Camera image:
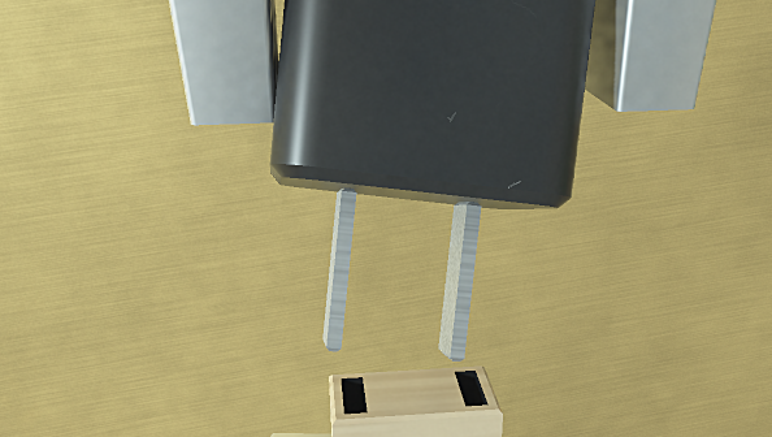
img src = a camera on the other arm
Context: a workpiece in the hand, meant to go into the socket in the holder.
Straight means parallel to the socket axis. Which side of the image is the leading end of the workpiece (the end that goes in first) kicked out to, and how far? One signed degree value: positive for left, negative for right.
6.2°

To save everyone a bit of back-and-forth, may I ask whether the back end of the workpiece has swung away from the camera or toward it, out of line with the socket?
Away

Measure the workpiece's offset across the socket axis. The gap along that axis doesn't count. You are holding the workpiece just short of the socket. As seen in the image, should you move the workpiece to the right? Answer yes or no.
Yes
